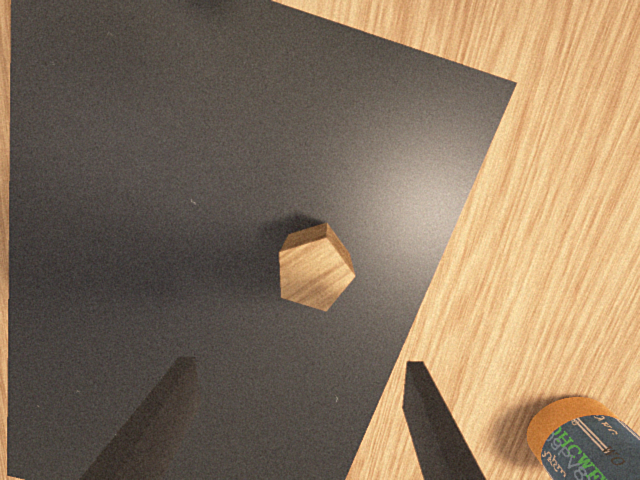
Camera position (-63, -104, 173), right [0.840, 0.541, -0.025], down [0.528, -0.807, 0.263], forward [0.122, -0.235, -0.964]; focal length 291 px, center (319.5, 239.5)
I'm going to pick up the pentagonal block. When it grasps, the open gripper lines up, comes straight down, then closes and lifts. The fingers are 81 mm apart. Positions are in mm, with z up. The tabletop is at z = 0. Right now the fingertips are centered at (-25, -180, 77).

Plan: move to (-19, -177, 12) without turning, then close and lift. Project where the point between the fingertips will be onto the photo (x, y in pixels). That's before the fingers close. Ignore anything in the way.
(321, 305)

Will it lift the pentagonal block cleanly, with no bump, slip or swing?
No

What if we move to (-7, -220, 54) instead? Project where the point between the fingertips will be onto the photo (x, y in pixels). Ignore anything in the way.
(295, 420)

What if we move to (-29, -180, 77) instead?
(293, 379)
